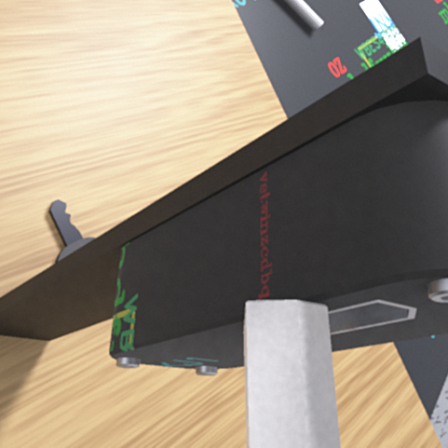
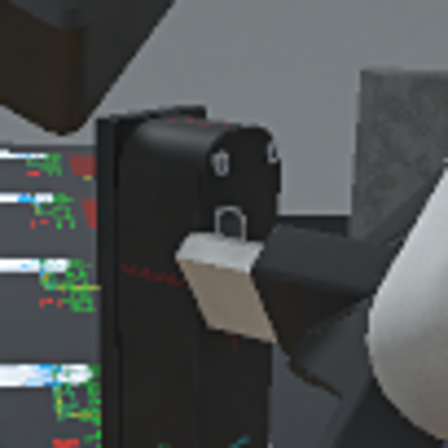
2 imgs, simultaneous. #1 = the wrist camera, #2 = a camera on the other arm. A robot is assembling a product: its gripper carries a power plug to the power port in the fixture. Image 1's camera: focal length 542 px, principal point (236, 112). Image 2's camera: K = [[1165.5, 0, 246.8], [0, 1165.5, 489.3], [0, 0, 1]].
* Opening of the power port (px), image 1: (339, 321)
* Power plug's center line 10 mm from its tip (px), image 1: (286, 409)
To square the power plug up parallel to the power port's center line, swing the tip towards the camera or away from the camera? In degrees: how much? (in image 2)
3° away
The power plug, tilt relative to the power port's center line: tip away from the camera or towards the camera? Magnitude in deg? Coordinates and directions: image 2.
3° towards
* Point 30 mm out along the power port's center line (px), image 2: (360, 289)
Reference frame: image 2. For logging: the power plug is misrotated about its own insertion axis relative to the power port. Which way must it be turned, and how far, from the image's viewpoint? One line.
clockwise 37 degrees
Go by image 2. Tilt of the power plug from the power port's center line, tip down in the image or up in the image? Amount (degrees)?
0°
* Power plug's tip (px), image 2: (203, 275)
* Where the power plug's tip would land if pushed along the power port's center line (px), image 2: (200, 274)
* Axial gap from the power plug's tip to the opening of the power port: 0.5 mm
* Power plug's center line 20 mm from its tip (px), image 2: (292, 294)
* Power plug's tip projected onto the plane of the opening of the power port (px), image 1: (281, 311)
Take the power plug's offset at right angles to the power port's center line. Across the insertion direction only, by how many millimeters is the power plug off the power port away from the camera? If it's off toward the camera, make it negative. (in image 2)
-9.1 mm
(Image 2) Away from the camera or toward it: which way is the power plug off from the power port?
toward
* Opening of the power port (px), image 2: (229, 263)
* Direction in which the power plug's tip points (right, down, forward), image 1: [-0.02, -0.87, 0.50]
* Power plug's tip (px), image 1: (281, 316)
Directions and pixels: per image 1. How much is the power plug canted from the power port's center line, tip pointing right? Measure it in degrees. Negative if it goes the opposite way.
-1
